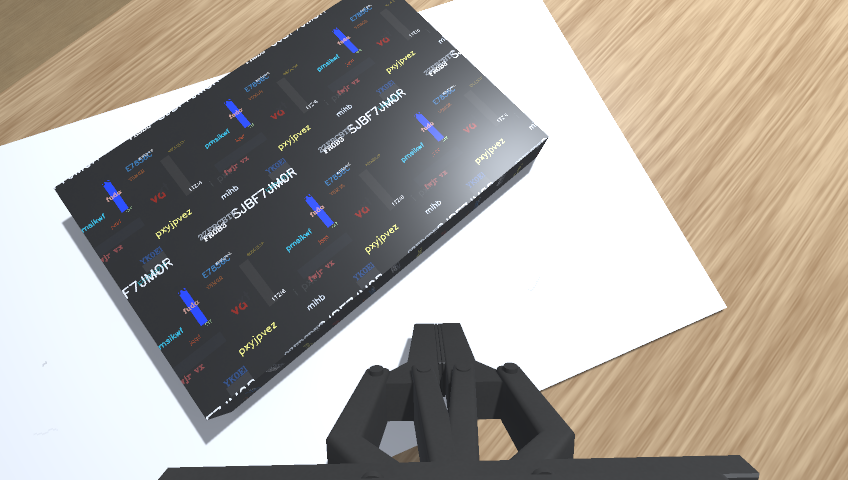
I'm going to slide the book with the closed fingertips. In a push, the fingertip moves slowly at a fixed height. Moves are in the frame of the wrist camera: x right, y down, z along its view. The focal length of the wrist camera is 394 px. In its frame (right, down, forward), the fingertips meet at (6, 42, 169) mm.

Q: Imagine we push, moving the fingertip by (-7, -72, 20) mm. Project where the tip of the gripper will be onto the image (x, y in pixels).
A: (422, 176)

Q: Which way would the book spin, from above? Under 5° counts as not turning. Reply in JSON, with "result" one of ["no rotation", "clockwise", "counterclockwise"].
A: {"result": "counterclockwise"}
